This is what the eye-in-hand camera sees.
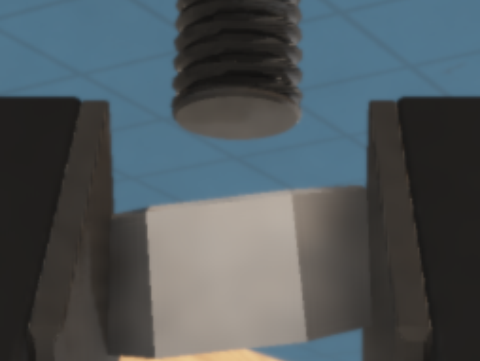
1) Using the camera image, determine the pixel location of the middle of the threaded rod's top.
(236, 119)
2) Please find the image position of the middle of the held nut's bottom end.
(232, 200)
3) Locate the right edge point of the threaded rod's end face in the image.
(301, 119)
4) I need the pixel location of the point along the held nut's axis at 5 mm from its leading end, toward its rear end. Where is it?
(240, 280)
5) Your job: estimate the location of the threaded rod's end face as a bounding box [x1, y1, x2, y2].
[172, 95, 301, 141]
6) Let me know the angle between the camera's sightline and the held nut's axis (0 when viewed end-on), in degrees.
88.5
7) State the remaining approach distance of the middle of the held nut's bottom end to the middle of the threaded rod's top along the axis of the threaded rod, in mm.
6.6 mm
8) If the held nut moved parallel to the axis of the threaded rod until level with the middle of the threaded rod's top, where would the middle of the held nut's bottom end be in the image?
(234, 104)
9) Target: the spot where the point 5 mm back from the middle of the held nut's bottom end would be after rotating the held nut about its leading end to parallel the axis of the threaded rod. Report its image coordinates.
(231, 278)
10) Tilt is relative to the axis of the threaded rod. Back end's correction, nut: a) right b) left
b
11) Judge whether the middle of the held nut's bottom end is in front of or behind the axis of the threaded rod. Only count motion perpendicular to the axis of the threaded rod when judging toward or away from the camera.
In front
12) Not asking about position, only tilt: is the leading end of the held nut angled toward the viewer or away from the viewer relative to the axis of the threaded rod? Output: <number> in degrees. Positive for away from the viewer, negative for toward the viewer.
-14.6
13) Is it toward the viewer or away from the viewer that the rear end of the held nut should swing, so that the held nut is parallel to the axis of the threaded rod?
Toward
